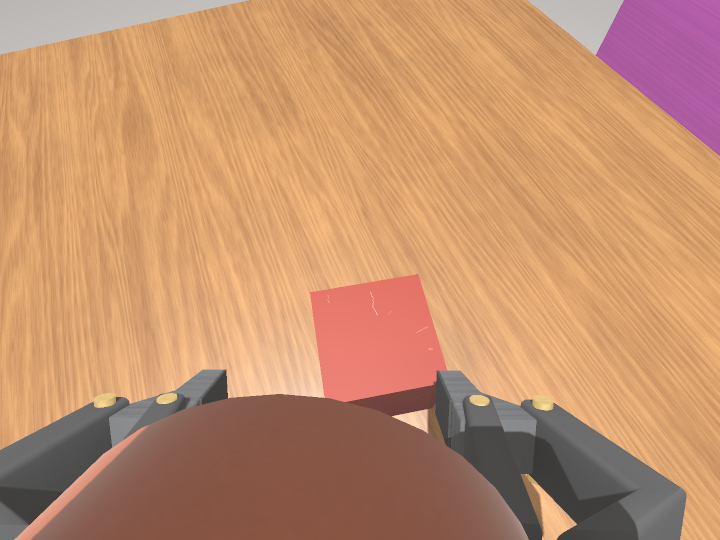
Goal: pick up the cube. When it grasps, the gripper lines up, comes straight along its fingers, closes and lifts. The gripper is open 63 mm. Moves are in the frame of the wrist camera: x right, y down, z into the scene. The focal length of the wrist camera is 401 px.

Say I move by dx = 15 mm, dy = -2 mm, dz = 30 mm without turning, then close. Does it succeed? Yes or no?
Yes
